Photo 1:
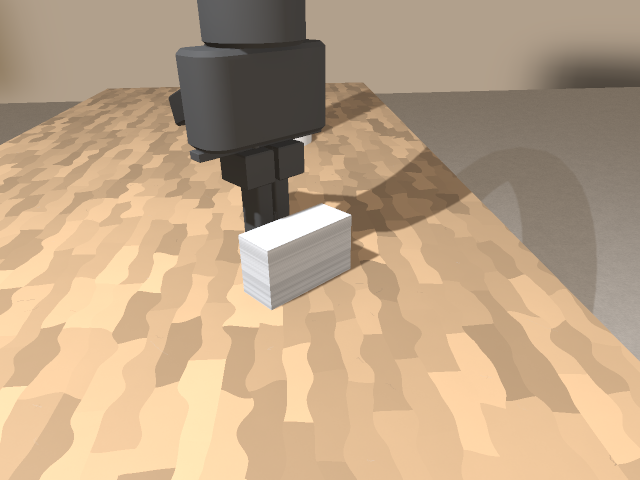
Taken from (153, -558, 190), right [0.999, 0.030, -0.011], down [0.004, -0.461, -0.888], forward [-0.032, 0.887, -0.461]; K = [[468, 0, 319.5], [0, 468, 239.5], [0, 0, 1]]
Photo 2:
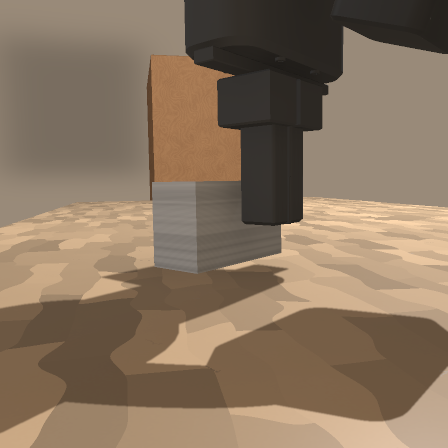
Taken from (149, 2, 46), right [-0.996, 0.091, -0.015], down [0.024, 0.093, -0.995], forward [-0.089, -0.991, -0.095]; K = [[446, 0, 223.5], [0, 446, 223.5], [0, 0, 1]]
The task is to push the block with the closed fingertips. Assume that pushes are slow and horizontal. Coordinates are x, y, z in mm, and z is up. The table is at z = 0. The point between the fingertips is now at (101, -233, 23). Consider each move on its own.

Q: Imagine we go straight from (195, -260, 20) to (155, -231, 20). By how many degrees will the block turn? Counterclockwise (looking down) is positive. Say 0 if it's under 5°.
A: 26

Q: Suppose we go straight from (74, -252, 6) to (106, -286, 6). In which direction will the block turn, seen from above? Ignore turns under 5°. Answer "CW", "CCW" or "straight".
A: CCW

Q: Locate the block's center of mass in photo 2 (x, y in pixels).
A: (222, 220)
